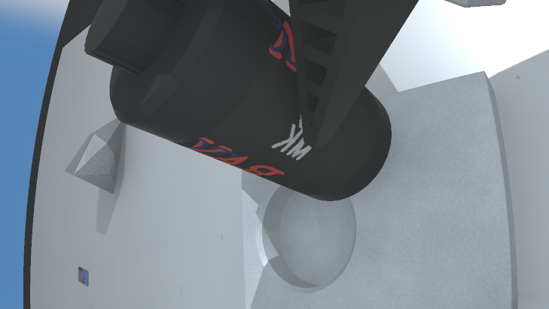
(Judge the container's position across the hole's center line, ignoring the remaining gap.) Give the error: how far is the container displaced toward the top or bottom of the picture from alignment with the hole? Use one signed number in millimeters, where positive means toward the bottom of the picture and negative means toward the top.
-34.6 mm
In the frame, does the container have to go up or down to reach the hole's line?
It has to go down in the frame.
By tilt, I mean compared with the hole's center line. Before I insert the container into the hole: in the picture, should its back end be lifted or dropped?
Dropped
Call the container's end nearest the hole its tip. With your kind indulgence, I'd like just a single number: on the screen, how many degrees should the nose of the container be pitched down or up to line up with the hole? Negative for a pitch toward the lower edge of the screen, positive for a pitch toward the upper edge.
+7.5°
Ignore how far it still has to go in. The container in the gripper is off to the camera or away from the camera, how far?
To the camera, 14.9 mm.
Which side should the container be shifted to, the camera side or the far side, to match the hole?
The far side, 14.9 mm.
